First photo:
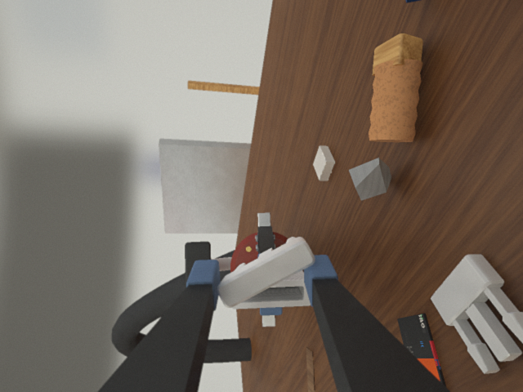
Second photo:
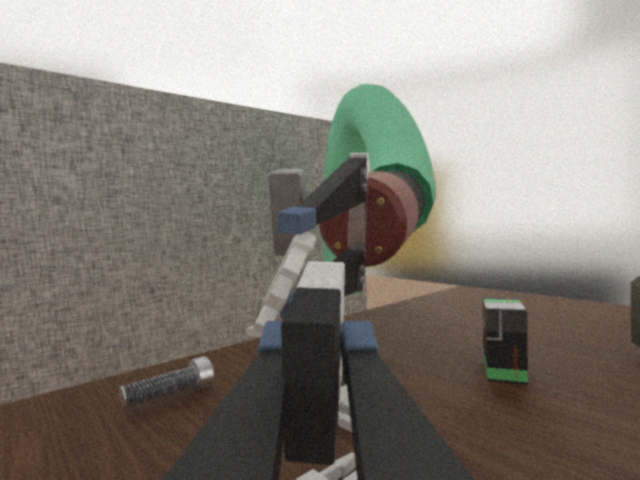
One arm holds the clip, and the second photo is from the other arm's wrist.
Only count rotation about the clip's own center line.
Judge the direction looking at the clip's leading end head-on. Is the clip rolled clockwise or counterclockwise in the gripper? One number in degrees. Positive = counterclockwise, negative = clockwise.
-26
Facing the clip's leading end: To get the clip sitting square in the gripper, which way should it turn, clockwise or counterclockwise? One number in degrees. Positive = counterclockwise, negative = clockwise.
26
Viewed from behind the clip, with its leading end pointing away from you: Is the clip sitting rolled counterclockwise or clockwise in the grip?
counterclockwise
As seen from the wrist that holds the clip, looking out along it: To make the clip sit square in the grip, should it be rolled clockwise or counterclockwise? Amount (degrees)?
26° clockwise
